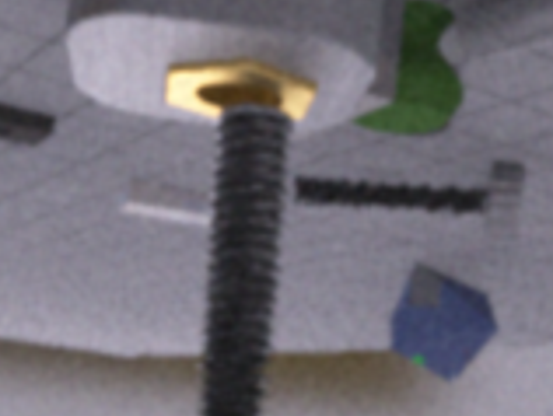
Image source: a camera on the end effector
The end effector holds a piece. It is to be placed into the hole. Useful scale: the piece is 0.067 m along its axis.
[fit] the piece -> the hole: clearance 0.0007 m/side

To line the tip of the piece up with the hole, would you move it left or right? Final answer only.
left

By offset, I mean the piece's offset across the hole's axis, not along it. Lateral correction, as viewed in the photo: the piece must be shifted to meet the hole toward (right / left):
Left
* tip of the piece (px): x=255, y=115
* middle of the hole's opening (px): x=238, y=97
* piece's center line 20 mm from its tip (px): x=242, y=274
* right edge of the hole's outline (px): x=283, y=102
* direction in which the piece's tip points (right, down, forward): [0.08, -1.00, 0.02]
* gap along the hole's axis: 1.7 mm
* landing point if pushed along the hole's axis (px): x=257, y=101
